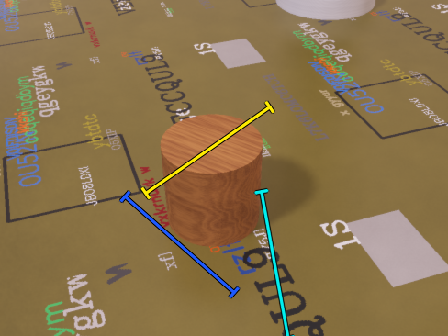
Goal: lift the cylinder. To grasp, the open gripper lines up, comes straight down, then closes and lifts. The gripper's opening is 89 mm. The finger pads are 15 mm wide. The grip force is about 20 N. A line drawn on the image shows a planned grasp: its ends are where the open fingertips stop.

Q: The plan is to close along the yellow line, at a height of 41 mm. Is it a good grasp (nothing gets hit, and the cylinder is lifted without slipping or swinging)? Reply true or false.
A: true
